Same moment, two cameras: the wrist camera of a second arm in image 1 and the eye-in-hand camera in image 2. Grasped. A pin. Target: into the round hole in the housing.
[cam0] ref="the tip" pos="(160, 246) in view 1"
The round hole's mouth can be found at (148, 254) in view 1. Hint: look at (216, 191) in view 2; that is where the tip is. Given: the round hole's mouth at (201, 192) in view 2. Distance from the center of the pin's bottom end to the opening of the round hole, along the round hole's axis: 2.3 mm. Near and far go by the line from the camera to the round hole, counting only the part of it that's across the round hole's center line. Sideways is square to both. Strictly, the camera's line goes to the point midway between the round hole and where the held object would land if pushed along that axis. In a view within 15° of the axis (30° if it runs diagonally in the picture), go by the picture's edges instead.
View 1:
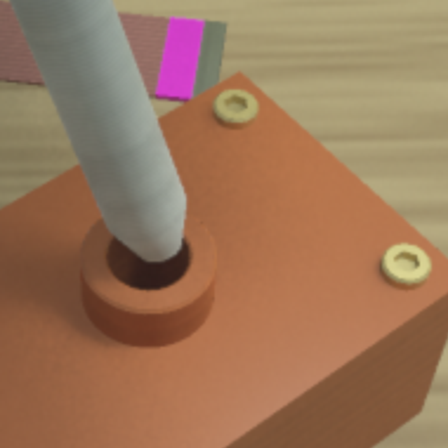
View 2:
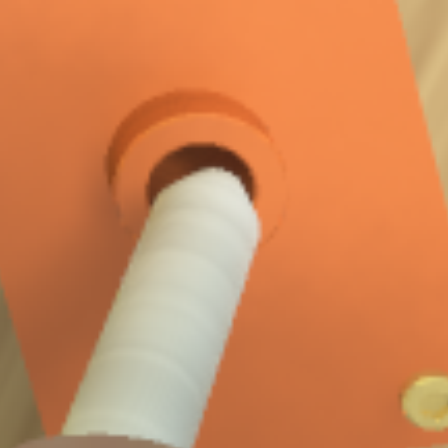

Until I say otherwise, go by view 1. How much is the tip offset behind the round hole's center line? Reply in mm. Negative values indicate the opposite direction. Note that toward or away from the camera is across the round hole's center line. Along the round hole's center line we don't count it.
-0.5
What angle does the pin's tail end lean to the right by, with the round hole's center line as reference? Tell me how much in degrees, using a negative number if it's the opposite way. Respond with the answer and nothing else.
-18
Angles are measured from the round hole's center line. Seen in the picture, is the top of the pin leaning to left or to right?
left
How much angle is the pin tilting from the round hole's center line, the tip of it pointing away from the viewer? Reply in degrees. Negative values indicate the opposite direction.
-12
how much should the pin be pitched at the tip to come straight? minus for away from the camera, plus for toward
-12°
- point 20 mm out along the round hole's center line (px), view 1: (150, 143)
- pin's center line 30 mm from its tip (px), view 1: (75, 35)
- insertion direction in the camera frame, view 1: [0.03, 0.60, 0.80]
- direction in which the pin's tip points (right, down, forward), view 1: [0.32, 0.72, 0.62]
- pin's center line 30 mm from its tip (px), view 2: (149, 376)
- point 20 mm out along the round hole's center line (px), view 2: (234, 274)
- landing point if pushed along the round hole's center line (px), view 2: (212, 182)
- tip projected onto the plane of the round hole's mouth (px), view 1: (159, 258)
